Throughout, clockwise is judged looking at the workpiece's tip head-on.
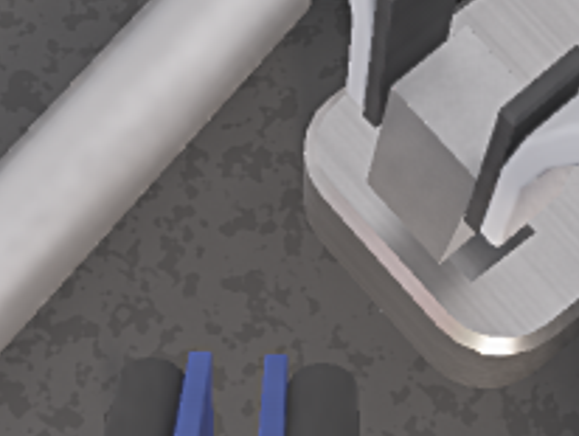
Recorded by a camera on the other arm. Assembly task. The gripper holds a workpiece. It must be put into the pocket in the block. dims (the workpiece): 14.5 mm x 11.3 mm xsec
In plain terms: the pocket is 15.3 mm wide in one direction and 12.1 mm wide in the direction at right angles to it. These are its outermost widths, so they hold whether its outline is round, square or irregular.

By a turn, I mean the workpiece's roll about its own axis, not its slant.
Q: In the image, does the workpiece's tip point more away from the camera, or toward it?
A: Away
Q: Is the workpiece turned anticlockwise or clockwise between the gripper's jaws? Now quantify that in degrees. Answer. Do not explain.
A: 0°
